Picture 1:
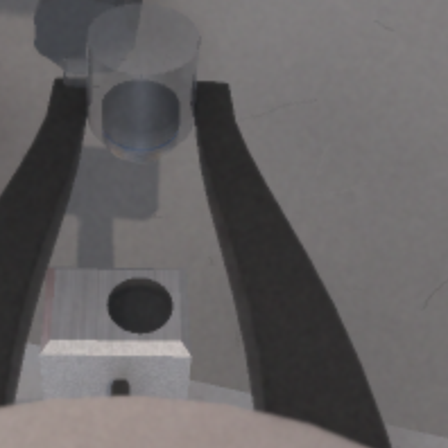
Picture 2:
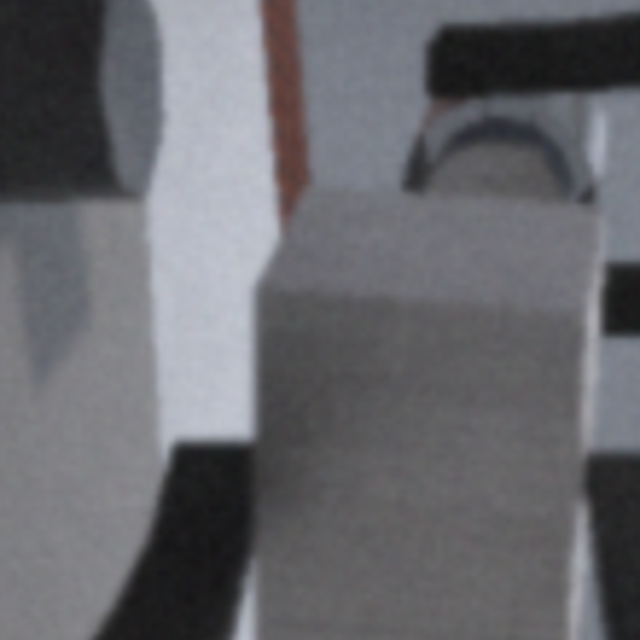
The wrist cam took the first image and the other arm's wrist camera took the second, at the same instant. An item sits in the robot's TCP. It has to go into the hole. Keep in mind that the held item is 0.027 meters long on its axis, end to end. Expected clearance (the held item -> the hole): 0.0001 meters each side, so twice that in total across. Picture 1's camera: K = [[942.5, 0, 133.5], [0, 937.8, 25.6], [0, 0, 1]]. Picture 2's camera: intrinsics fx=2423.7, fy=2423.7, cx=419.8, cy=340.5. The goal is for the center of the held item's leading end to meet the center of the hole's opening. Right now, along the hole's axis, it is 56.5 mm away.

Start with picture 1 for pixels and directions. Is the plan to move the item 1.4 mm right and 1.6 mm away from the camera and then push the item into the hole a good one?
No. That move goes the wrong way. Move the item 1.4 mm right and 1.6 mm towards the camera. Then push it straight in.
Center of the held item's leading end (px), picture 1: [140, 136]
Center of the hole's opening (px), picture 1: [139, 304]
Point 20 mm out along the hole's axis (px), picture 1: [142, 253]
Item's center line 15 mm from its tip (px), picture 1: [141, 82]
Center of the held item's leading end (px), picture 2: [494, 210]
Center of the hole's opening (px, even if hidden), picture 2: [450, 440]
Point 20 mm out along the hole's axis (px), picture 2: [474, 352]
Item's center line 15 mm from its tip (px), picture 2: [506, 166]
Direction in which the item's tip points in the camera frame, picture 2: [-0.12, 0.38, -0.92]
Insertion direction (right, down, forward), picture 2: [-0.12, 0.38, -0.92]
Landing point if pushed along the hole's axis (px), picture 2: [432, 425]
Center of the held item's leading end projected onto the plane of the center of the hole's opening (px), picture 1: [134, 299]
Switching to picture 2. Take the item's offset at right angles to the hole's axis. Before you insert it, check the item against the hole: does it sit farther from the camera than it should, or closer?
Closer
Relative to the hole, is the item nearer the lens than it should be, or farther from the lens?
Nearer
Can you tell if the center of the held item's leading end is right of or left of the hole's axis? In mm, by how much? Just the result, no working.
1.9 mm left
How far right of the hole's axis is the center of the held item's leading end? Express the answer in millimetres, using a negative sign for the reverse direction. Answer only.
-1.9
